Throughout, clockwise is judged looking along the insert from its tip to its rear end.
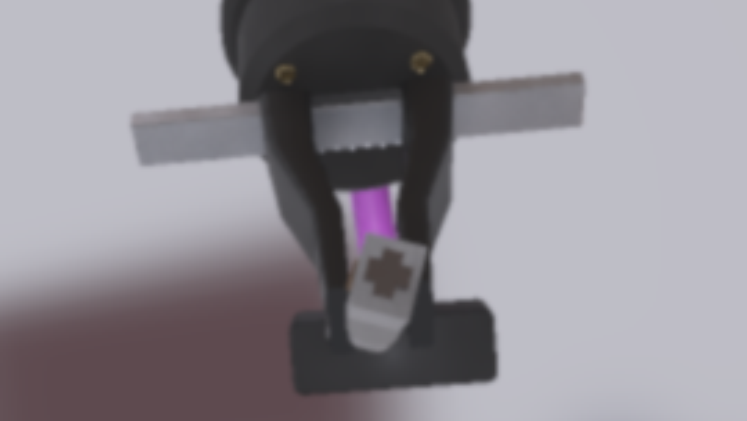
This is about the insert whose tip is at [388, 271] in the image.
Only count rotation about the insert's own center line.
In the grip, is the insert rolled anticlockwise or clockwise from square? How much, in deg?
clockwise, 19°
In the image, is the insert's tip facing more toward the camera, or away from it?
toward
